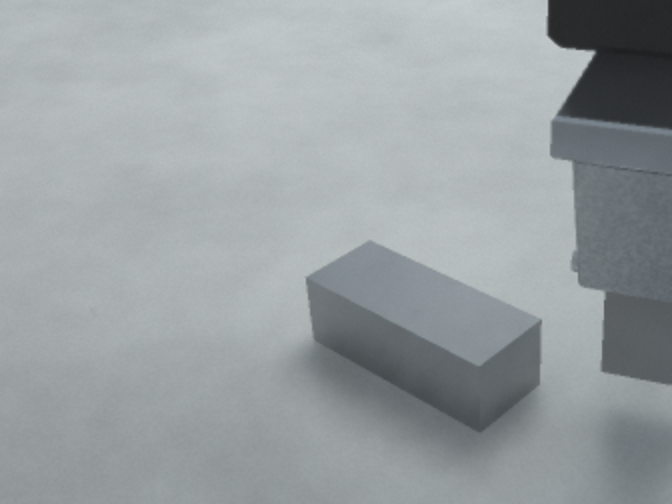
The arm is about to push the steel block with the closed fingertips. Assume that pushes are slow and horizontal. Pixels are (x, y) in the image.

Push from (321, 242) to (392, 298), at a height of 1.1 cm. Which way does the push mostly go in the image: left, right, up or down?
right

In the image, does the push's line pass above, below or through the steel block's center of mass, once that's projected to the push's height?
Through it

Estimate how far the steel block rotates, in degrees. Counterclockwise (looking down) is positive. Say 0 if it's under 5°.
0
